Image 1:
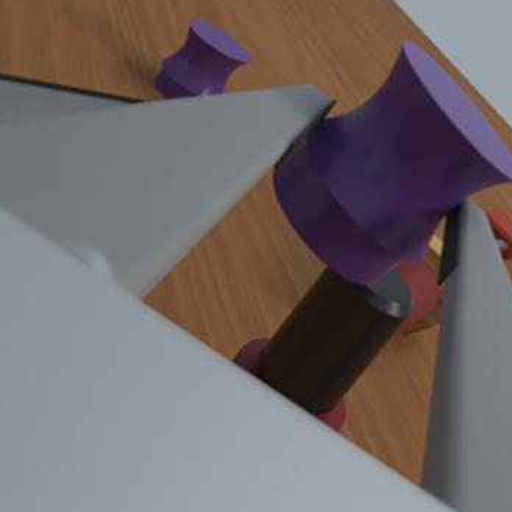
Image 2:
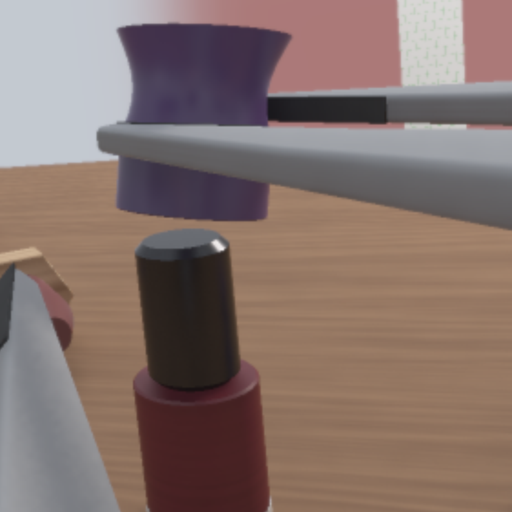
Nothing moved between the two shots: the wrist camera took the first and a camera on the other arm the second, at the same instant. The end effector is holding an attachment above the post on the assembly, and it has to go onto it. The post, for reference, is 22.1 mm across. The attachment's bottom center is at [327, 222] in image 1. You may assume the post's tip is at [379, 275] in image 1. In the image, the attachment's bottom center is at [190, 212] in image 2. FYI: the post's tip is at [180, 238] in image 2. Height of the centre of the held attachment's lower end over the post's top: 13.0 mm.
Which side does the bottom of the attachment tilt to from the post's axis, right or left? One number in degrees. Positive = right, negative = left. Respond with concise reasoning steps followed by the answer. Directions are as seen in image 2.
Bottom at [190, 212]
30 mm back along its center line: [201, 57]
If it were straight, that would be at [174, 58]
The difference has a component of 26.9 px right
At about 5.29 px/mm, that's 26.9 / 5.29 = 5.1 mm
Its top leans asin(5.1 / 30) = 10° that way, so its bottom points left
Answer: -10

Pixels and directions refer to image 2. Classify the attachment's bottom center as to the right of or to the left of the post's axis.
Right

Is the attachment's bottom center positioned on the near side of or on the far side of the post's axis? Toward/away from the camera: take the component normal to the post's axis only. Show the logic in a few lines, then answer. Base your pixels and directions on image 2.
Image 2: bottom at [190, 212], post at [180, 238]
Image 1: bottom at [327, 222], post at [379, 275]
Let g be the gap along the axis, d the offset away from image 2's camera, and s the offset to the right in image 2
s ≈ 2.6 mm
In image 2 it looks 4.9 mm out along the axis: 0.97 g + 0.25 d = 4.9
In image 1 it looks -14.3 mm across the axis (right is positive): 0.53 d + 0.85 s = -14.3
Solving: g = 13.1 mm, d = -31.2 mm
Answer: Near side

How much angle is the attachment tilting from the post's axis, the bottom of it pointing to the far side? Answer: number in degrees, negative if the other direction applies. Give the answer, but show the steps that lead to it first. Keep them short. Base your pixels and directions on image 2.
If it were straight, the attachment would be seen about 77° from end-on
It's seen about 85° from end-on
Its top leans 85 - 77 = 8° to the far side, so its bottom points to the near side
Answer: -8

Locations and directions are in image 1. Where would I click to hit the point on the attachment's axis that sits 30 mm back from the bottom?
[444, 125]

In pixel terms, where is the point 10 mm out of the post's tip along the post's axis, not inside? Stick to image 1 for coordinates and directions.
[405, 243]

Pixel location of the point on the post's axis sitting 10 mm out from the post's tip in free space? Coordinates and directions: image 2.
[176, 196]

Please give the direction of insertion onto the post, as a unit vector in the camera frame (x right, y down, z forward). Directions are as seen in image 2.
[0.13, 0.97, 0.18]

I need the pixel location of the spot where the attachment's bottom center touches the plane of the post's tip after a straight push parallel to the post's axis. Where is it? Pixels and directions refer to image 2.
[196, 275]

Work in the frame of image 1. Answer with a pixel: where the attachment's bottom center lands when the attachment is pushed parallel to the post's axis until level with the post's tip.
[288, 273]
